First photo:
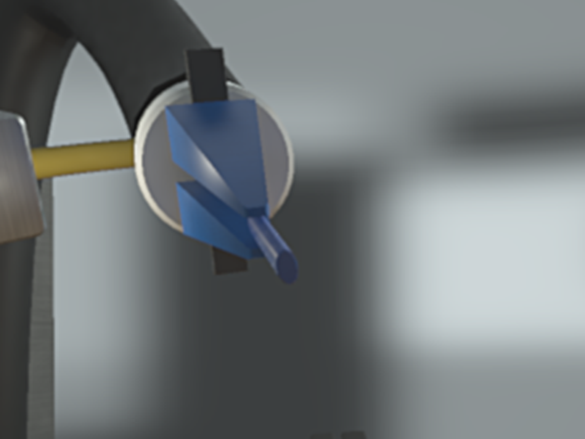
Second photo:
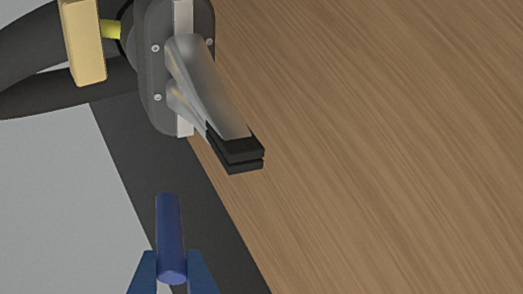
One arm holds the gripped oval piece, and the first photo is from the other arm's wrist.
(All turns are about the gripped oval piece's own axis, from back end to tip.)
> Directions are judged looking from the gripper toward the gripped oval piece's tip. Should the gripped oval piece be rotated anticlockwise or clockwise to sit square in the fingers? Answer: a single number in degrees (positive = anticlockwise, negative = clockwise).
7
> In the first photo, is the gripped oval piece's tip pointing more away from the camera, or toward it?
Toward
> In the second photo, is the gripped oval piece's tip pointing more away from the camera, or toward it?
Away
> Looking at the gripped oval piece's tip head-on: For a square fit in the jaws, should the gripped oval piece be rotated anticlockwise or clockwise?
Clockwise
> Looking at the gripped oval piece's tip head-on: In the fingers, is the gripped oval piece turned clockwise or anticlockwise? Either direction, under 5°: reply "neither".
Anticlockwise
